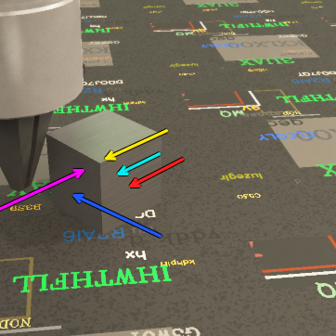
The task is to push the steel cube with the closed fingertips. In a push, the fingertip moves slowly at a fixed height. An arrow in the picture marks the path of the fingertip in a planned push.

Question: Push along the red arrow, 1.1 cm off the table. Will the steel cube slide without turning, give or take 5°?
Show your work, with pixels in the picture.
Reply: The push goes from (182, 159) to (131, 185).
In the picture, it goes mostly left.
The center of mass is at (105, 169). Projected to the push's height, it's at (105, 183).
The push's line passes below the center of mass.
Pushing left, below the center of mass, turns it clockwise.
Answer: No.
